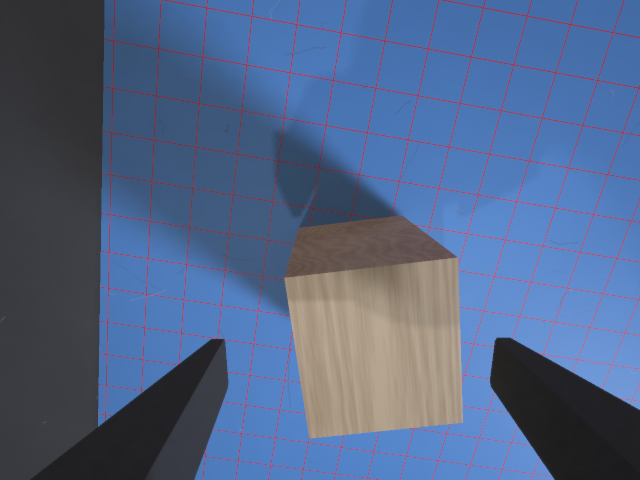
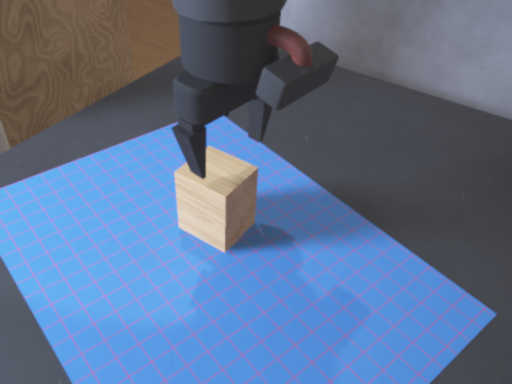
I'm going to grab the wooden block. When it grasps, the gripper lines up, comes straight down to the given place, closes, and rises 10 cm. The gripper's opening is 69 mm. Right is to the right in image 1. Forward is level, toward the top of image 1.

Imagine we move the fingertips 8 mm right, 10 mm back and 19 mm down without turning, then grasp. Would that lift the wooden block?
Yes
